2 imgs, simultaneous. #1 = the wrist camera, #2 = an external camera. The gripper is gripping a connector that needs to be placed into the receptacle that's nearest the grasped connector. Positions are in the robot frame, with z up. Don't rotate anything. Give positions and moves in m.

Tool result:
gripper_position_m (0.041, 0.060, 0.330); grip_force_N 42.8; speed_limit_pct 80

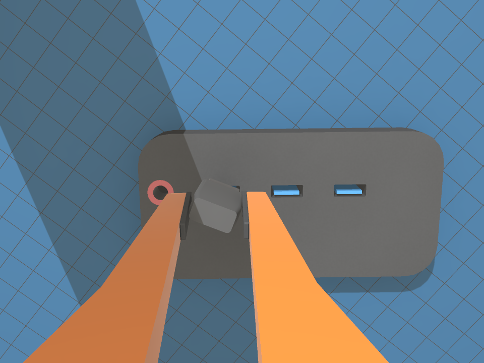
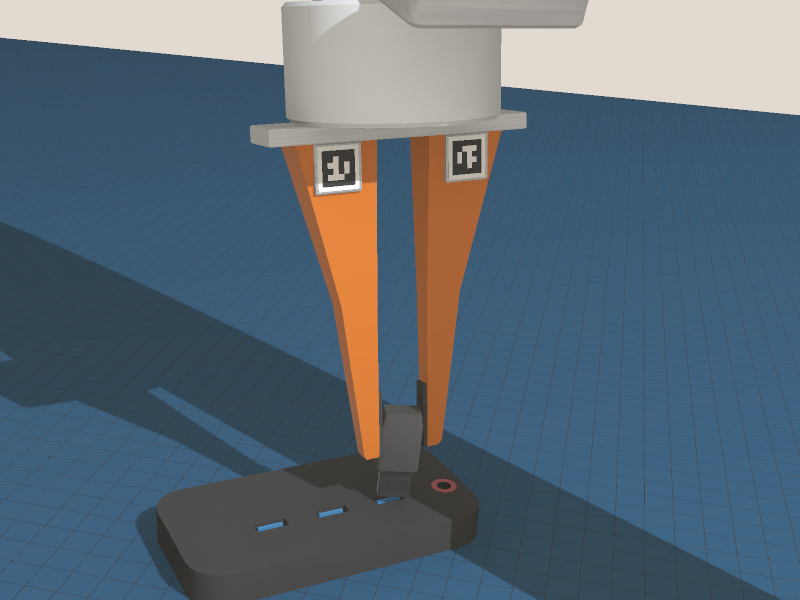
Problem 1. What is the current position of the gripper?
(0.041, 0.060, 0.330)
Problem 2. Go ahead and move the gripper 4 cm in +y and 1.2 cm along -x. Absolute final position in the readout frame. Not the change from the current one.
(0.029, 0.100, 0.330)
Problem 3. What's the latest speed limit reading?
80%
